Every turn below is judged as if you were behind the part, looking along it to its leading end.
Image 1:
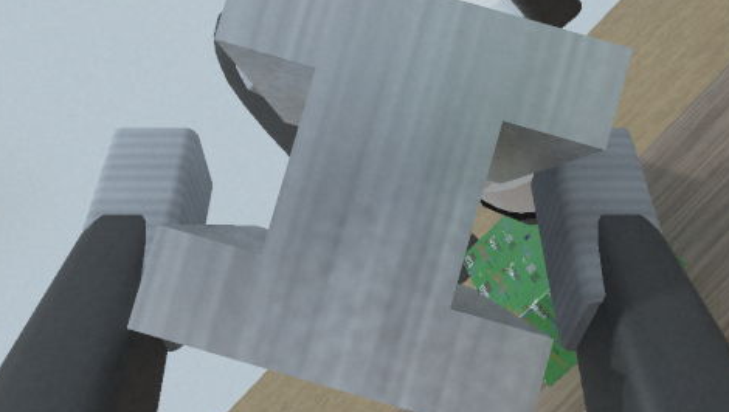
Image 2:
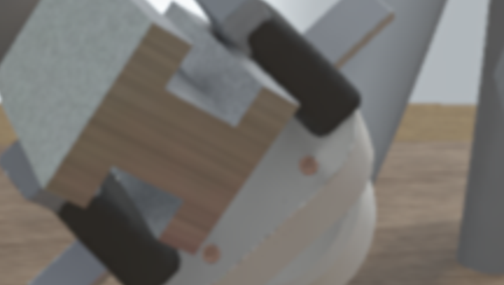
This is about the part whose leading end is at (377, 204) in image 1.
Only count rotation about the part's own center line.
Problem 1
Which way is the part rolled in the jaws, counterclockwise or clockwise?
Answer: clockwise

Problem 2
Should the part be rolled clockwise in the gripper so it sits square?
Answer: no
